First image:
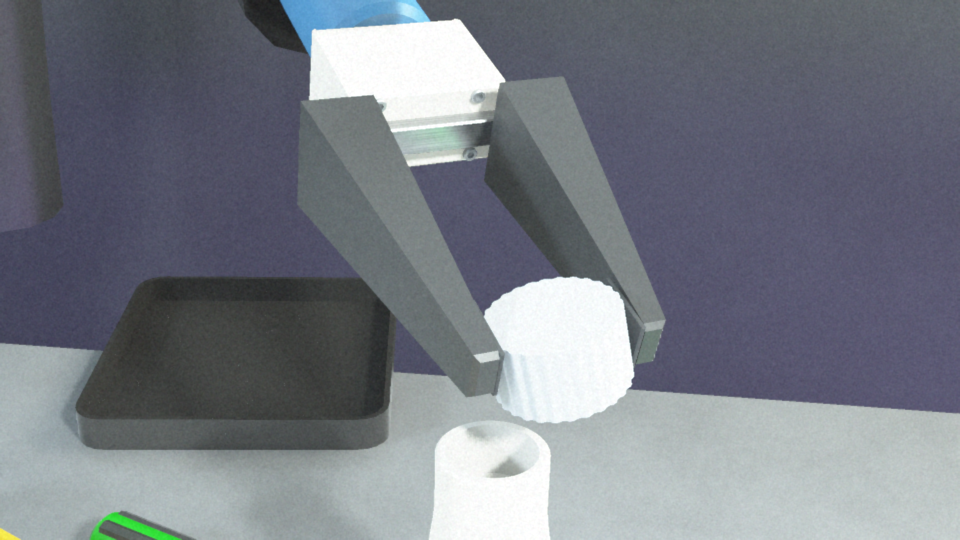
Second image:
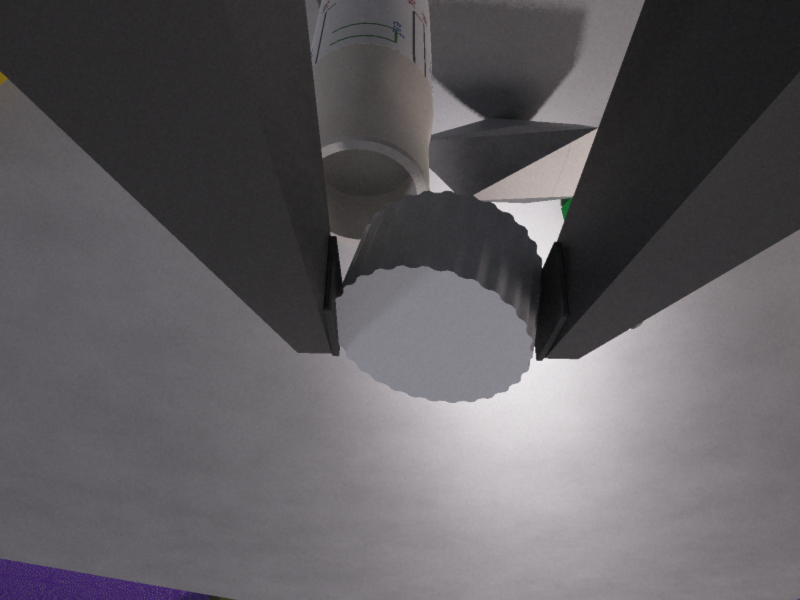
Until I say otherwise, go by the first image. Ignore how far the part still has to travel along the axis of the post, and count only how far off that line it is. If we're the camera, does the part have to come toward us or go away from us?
toward us
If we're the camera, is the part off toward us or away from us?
away from us
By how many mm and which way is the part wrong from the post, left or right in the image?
18 mm right
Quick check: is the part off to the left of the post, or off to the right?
It's off to the right.
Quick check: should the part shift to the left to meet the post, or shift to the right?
It should shift to the left.
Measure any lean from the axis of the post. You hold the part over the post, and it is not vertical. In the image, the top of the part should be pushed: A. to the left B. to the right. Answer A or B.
B
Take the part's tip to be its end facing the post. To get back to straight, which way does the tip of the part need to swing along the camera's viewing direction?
Toward the camera
